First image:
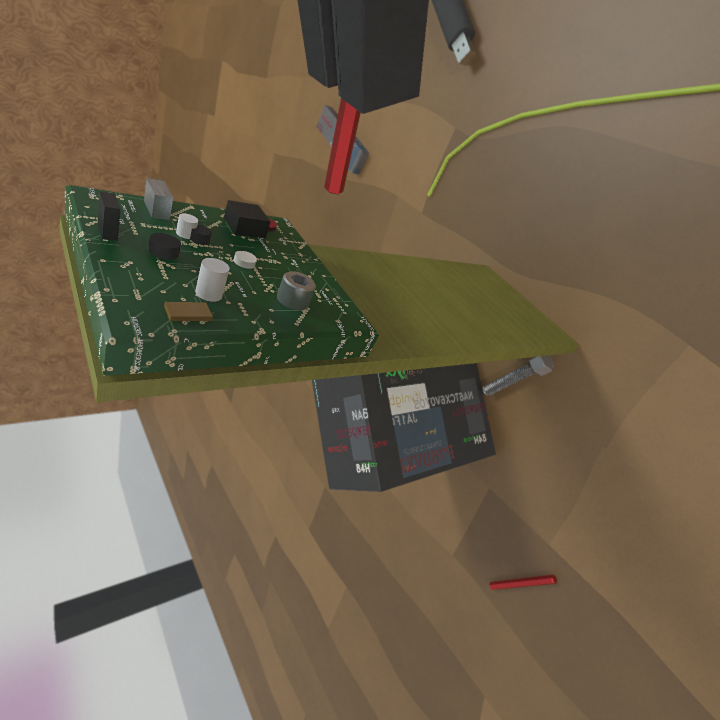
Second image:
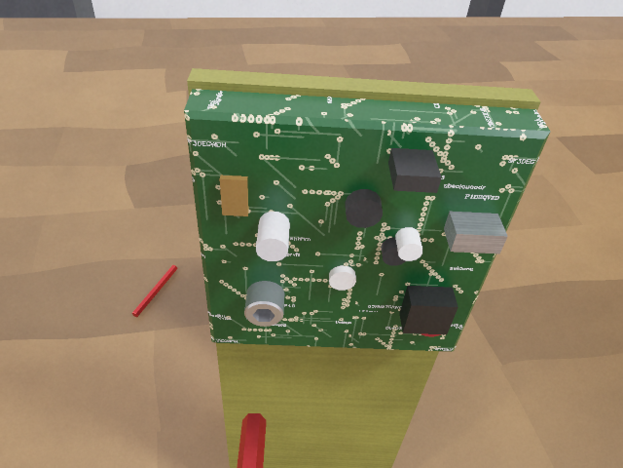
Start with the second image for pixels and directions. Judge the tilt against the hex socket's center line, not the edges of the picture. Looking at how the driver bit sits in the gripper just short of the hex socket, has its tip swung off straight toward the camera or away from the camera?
Its tip has swung 10° away from the camera.

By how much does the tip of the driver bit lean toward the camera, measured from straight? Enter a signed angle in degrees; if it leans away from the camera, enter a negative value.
-10°

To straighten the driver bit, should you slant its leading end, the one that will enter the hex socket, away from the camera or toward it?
toward
